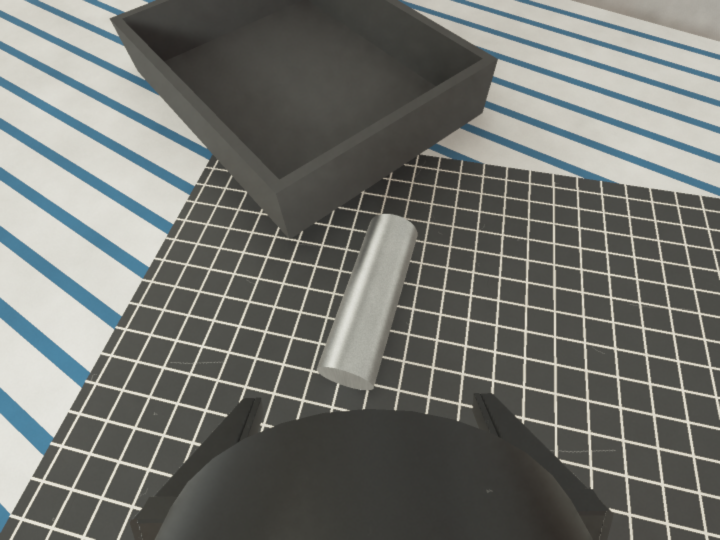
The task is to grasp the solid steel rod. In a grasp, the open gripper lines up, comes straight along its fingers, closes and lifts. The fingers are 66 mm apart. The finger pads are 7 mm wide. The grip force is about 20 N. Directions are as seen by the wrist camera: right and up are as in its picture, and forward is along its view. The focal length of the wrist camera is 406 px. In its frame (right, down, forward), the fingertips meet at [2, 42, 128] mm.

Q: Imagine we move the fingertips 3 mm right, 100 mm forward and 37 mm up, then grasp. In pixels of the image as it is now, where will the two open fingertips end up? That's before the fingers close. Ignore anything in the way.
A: [311, 281] and [428, 278]

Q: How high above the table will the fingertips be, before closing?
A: 30 mm

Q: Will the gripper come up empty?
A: Yes.
